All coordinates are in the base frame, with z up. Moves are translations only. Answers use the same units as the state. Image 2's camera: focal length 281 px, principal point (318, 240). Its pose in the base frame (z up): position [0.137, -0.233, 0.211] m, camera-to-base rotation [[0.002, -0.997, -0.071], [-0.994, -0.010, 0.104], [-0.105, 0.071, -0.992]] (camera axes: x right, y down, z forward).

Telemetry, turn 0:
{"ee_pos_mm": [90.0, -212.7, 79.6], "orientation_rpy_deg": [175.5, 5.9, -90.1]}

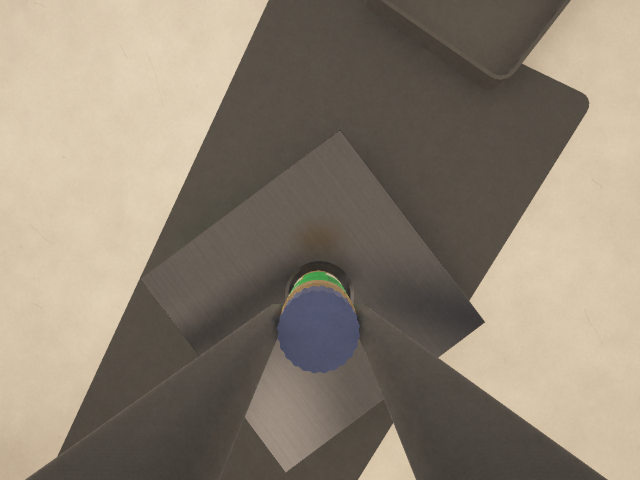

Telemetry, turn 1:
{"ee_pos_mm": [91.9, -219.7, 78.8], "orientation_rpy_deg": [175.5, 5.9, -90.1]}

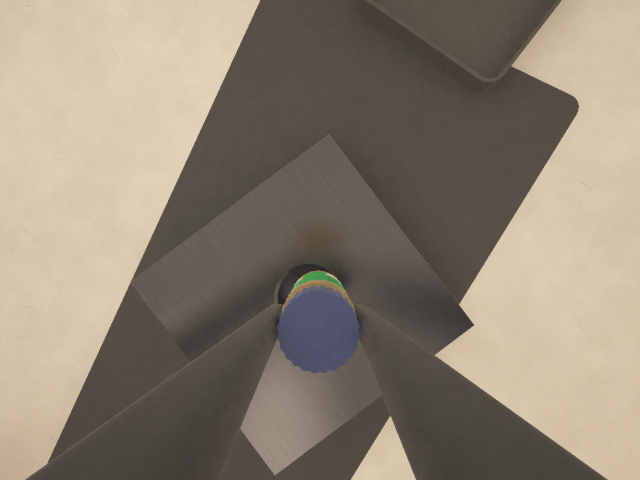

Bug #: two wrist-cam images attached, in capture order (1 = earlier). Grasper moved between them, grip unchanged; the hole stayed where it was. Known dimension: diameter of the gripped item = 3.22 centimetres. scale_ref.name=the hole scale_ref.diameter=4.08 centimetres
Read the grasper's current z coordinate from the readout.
78.8 mm
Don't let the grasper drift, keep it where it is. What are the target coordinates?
[91.9, -219.7, 78.8]
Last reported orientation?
[175.5, 5.9, -90.1]
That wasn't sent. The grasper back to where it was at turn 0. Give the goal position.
[90.0, -212.7, 79.6]
